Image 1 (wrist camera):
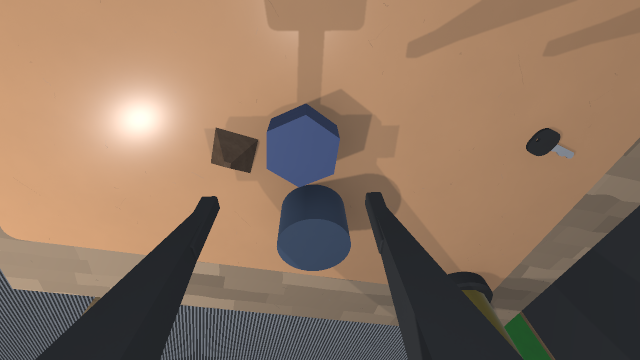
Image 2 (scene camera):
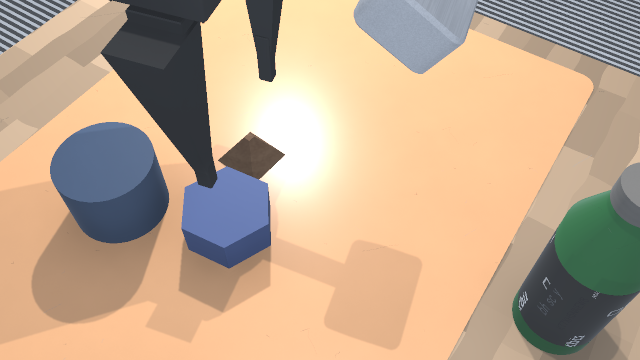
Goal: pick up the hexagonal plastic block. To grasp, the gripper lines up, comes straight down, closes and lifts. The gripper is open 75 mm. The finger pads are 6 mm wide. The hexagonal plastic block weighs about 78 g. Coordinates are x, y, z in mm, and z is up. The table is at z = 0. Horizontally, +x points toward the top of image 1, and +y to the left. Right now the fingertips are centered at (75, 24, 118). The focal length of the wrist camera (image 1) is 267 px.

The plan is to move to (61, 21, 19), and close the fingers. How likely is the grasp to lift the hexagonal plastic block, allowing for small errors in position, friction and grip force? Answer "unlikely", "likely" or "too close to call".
likely

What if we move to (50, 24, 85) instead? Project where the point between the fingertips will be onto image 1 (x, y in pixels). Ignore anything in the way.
(297, 201)

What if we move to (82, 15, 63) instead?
(310, 142)

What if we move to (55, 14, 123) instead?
(313, 235)
